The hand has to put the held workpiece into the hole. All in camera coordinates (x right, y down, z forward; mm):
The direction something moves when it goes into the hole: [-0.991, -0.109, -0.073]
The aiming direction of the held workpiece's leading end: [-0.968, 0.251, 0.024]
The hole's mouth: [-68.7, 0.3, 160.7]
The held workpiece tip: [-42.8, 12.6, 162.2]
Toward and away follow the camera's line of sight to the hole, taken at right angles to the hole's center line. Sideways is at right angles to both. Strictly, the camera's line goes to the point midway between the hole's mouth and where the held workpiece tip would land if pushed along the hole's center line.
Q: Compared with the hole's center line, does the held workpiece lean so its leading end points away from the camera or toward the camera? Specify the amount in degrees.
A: 7° away

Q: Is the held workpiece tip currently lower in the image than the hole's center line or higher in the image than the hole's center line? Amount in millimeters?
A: 9.4 mm lower

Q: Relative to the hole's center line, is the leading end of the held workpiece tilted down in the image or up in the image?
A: down
